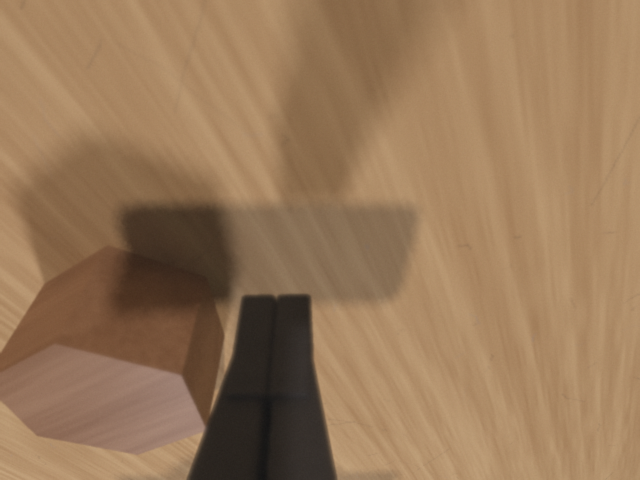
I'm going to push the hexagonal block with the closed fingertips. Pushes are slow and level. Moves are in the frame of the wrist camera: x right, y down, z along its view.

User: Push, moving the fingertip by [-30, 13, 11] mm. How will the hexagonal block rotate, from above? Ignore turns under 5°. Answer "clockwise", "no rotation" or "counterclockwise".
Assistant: no rotation

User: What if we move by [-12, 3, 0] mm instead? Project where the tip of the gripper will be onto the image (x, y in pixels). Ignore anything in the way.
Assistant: [224, 337]

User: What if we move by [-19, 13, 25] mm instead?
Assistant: [221, 353]

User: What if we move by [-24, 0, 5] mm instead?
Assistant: [179, 319]
